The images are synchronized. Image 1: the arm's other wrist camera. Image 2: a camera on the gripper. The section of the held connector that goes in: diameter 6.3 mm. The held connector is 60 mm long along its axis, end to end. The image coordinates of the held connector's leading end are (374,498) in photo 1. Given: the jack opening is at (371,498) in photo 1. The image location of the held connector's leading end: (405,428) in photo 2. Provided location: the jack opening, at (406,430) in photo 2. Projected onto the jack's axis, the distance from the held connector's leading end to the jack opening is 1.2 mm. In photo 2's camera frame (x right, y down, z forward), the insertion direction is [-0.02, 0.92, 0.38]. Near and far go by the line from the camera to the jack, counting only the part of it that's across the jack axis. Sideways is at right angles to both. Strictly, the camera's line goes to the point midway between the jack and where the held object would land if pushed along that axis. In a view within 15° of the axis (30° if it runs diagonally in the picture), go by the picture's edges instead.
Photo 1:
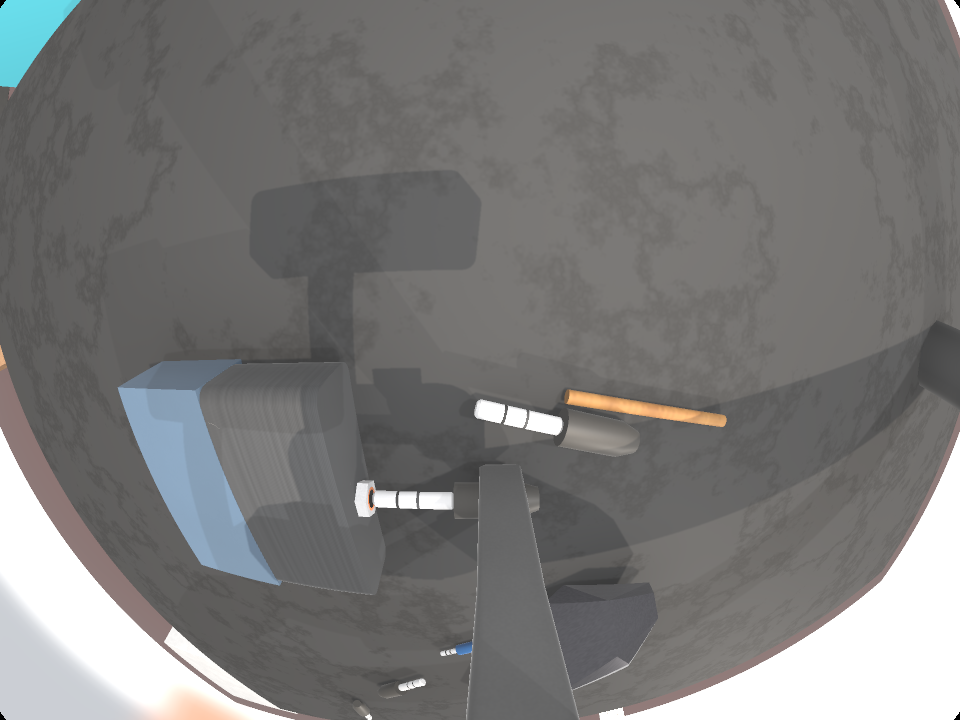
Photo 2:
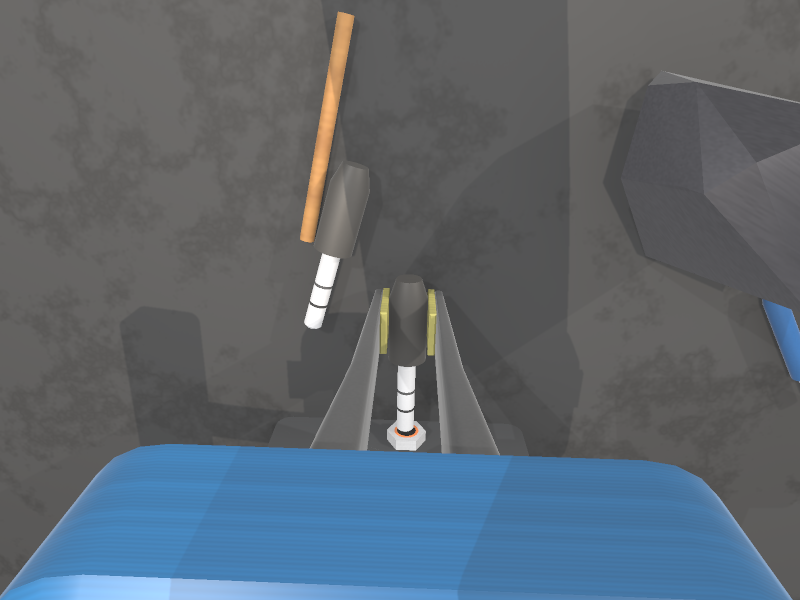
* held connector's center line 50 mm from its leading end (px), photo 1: (510,499)
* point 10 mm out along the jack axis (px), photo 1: (397,499)
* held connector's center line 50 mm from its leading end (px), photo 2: (408,305)
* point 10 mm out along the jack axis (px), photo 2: (407,407)
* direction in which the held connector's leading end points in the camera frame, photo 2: [-0.02, 0.92, 0.38]
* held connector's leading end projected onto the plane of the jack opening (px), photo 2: (404,431)
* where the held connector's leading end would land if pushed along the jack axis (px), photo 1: (371,498)
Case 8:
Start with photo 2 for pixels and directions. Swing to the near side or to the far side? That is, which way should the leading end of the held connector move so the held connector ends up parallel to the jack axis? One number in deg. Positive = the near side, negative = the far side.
0.0
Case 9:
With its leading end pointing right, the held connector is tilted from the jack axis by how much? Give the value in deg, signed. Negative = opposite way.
0.0
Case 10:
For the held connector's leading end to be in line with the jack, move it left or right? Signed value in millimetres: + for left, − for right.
-0.5
